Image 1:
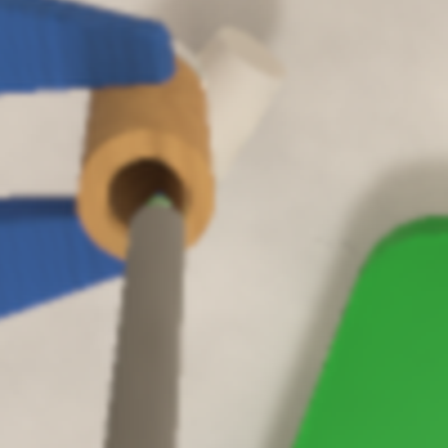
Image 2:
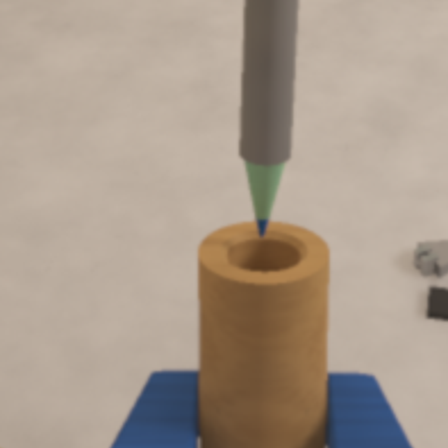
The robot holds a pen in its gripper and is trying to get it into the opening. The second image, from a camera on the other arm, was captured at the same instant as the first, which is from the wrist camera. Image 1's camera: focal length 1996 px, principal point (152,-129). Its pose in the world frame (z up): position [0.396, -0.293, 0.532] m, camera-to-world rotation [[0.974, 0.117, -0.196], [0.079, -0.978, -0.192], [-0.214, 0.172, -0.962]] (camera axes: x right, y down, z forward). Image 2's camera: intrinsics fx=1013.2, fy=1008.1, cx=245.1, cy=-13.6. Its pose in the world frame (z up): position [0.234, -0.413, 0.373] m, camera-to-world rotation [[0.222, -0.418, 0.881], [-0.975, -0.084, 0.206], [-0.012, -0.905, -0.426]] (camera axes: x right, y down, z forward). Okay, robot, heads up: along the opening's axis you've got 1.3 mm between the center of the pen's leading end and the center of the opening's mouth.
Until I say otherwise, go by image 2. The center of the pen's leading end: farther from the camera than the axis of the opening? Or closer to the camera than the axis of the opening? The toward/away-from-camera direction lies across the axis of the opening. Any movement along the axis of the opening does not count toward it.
Farther
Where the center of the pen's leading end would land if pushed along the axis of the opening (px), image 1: (160,193)
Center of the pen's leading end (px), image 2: (261,235)
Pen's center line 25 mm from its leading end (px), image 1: (154,267)
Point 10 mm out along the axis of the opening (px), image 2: (264,186)
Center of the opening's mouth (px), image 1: (146,197)
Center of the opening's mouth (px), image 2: (263,250)

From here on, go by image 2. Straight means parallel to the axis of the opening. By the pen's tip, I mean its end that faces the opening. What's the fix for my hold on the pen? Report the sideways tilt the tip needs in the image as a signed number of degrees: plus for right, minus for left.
2°

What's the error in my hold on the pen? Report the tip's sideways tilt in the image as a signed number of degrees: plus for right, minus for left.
-2°
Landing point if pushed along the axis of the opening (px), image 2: (261,243)
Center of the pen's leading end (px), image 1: (160,196)
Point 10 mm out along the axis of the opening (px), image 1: (145,221)
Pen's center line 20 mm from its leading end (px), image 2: (267,108)
